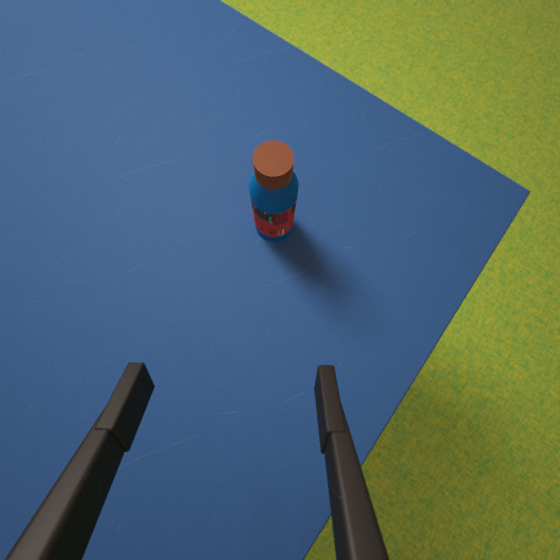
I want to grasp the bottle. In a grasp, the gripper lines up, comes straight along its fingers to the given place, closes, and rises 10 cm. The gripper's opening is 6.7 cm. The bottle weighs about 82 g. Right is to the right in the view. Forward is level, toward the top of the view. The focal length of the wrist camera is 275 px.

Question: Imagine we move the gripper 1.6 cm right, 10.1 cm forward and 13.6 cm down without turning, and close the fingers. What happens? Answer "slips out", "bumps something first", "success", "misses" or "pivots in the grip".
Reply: misses
